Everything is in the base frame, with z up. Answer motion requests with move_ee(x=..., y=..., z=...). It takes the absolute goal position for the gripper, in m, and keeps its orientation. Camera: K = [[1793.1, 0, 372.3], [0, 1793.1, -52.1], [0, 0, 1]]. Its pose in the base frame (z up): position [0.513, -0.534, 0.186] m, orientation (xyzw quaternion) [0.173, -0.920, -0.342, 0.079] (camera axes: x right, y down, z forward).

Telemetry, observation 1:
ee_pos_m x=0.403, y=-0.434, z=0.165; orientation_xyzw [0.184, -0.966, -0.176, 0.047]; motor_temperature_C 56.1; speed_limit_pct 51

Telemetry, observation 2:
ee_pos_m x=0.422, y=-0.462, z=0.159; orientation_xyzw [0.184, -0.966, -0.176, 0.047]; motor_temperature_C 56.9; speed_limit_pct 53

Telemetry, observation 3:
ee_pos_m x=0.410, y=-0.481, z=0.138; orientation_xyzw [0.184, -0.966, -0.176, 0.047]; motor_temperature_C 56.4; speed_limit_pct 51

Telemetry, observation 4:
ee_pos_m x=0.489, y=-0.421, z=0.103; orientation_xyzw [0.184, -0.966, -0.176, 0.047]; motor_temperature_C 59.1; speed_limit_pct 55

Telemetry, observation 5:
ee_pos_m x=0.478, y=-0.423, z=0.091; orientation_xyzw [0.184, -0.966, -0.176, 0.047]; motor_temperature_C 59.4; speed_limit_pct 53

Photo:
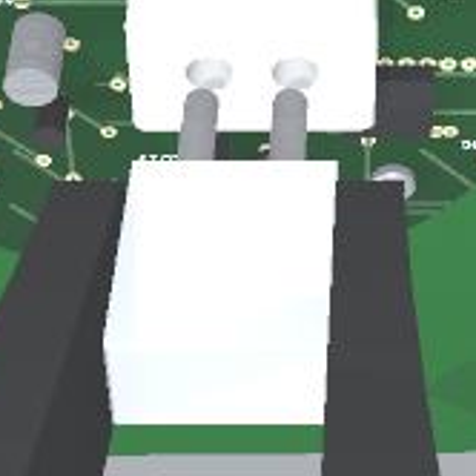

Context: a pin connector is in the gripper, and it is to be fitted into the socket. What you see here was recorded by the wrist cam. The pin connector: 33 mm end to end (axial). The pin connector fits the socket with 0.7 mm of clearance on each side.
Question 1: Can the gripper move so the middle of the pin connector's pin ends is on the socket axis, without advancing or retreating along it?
move_ee(x=0.477, y=-0.422, z=0.091)
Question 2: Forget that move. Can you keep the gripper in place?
move_ee(x=0.478, y=-0.423, z=0.091)
